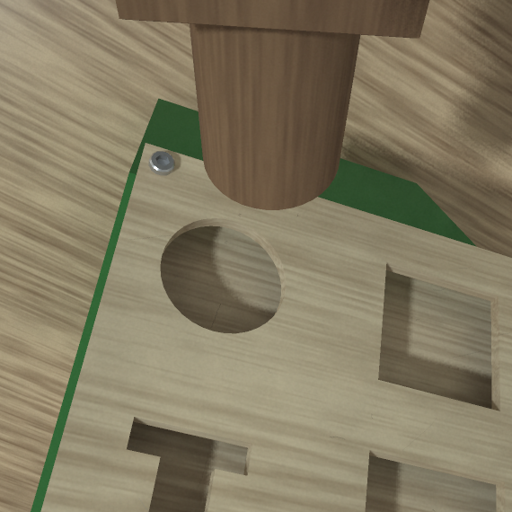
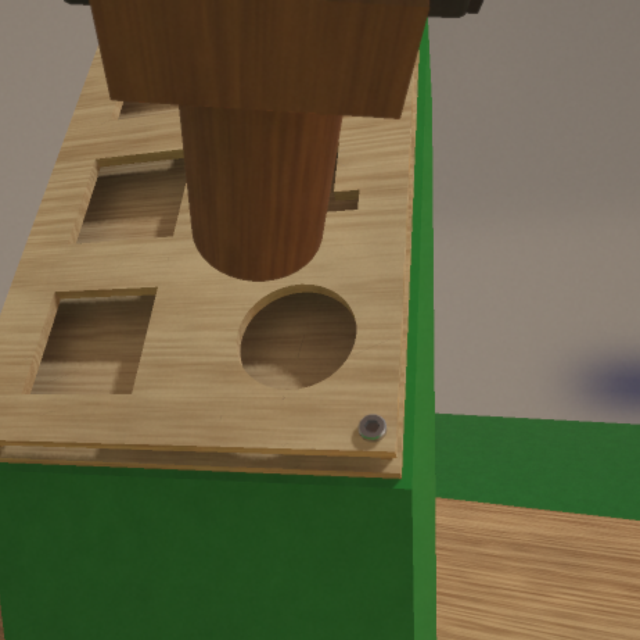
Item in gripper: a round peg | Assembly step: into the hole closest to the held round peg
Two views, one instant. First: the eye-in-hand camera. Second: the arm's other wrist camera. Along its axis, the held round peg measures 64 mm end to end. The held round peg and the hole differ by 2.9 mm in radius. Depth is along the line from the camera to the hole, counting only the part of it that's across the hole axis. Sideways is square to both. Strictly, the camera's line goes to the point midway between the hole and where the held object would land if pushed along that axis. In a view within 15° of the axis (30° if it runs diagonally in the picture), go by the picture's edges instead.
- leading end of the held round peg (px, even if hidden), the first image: [271, 160]
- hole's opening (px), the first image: [224, 274]
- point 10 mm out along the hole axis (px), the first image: [234, 254]
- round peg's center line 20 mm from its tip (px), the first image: [273, 85]
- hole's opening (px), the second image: [294, 334]
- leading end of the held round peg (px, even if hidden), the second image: [257, 233]
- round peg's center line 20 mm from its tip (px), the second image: [259, 161]
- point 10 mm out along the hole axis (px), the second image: [286, 314]
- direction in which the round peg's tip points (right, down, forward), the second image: [-0.02, 0.45, 0.89]
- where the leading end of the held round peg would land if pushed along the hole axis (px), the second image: [301, 342]
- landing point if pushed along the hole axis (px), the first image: [219, 264]
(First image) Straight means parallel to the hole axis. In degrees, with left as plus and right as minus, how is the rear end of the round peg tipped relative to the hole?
+16°
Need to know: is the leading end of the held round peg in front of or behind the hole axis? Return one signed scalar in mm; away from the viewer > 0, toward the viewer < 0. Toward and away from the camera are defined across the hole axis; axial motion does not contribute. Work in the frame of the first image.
+1.8
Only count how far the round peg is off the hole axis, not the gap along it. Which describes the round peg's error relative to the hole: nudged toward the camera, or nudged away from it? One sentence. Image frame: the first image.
It's nudged away from the camera.
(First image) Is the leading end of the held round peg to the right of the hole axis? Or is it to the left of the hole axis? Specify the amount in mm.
left, 2.4 mm
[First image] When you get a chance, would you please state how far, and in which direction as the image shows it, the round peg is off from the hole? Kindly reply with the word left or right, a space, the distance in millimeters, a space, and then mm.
left 2.4 mm
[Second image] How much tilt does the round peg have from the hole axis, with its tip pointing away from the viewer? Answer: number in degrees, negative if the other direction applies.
+7
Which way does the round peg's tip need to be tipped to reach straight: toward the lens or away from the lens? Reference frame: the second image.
Toward the lens, by 7°.
